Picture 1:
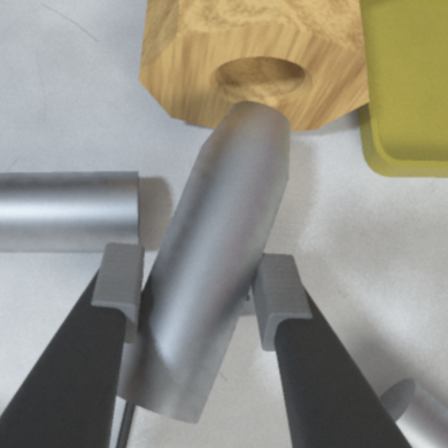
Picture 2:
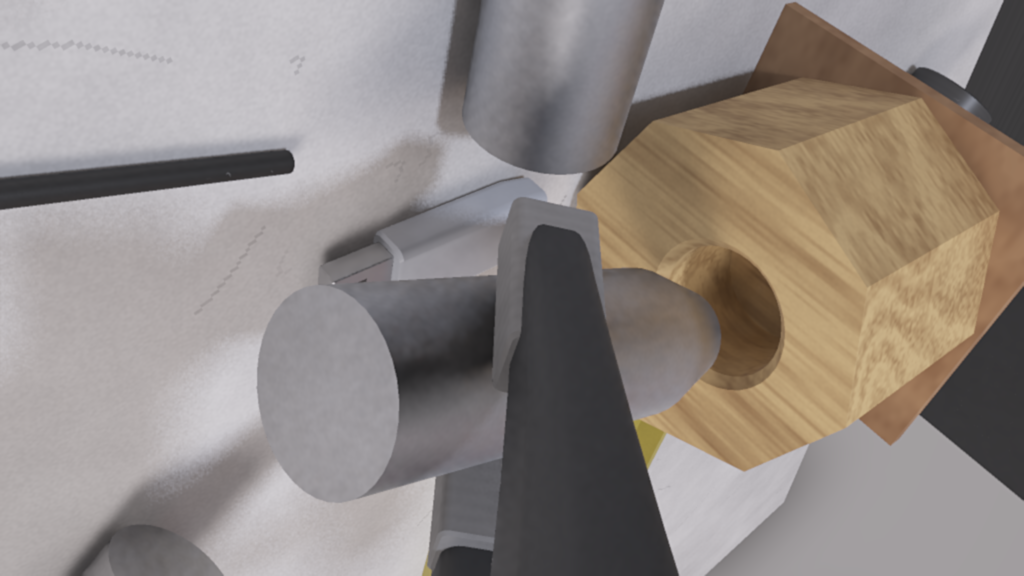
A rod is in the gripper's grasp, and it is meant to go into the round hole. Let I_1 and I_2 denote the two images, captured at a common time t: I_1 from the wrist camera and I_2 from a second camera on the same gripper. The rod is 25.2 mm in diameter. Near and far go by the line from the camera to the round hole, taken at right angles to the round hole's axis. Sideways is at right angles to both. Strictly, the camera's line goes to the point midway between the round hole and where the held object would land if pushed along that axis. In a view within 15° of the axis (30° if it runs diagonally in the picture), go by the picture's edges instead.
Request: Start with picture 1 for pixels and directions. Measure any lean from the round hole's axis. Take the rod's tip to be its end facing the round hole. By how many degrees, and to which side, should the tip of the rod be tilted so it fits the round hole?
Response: 18° to the left
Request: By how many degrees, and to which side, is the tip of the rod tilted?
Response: 18° to the right
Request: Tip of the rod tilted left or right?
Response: Right
